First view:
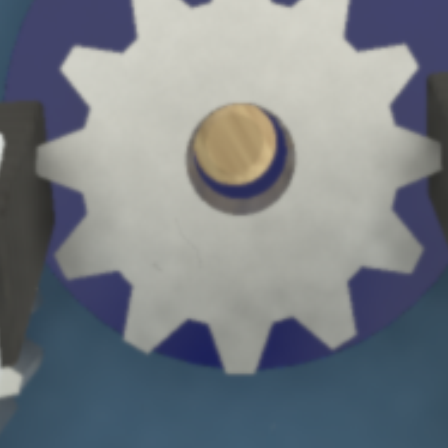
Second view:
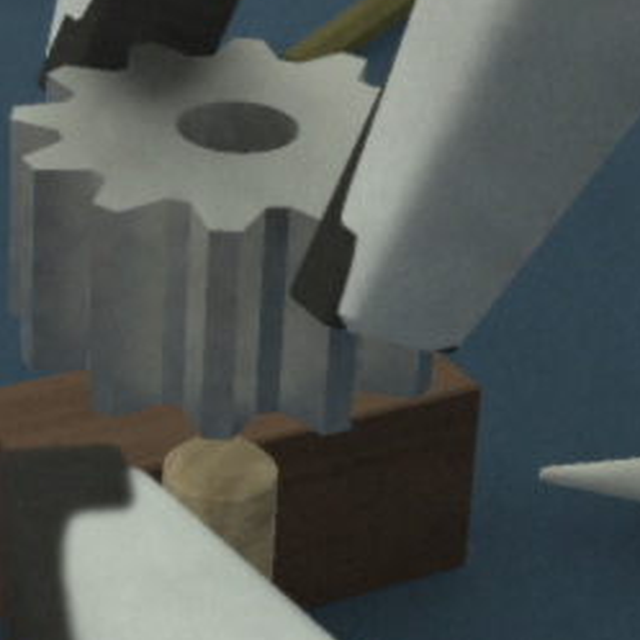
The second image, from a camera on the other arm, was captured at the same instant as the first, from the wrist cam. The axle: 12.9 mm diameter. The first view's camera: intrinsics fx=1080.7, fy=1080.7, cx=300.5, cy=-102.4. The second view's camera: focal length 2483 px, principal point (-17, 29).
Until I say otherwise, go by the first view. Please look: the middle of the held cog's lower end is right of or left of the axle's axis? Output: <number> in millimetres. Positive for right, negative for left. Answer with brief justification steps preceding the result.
Leading end at (240, 151), axle at (234, 142)
Gap along the axis ≈ 16.3 mm
Pushed straight on, it lands at (240, 147)
Its miss has a component of 5.5 px right
Scale that way ≈ 6.42 px/mm
Offset = 5.5 / 6.42 = 0.9 mm
Answer: 0.9
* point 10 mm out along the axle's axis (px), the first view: (234, 144)
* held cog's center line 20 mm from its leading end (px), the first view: (240, 157)
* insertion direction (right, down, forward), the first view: [-0.06, 0.19, 0.98]
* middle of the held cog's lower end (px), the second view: (228, 322)
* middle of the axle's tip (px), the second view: (220, 454)
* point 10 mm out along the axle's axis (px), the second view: (224, 377)
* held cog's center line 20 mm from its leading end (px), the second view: (236, 159)
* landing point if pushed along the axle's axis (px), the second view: (222, 449)

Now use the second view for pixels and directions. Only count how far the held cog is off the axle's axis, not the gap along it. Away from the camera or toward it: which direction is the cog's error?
Away from the camera.

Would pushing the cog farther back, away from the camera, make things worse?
Yes
